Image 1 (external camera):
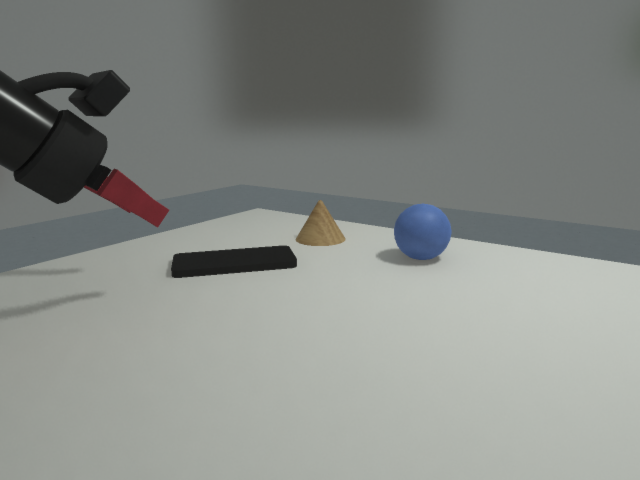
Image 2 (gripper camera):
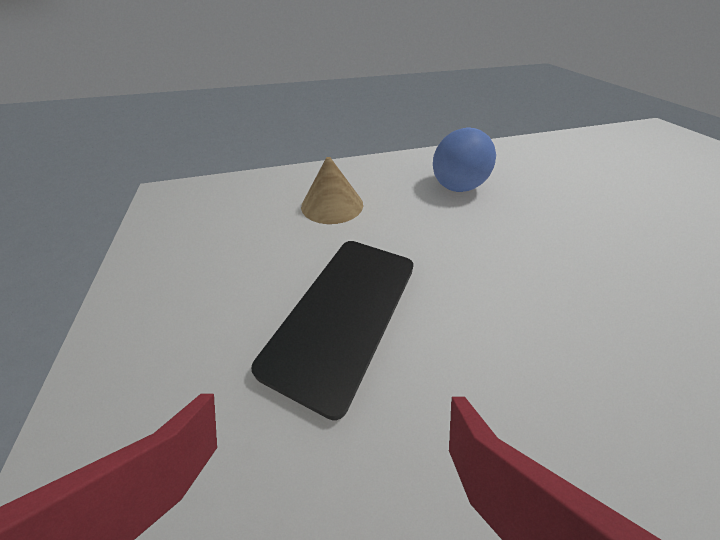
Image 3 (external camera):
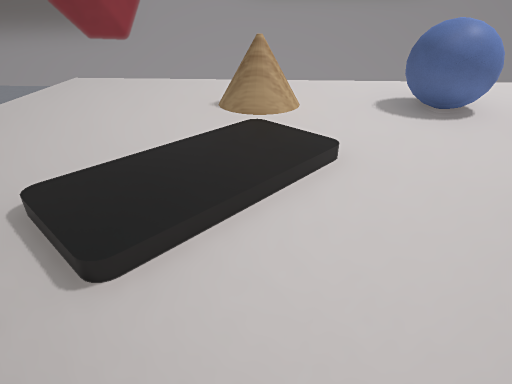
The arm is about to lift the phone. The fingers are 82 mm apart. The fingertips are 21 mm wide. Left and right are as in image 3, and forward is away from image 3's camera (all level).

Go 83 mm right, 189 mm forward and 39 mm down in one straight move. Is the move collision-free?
Yes.
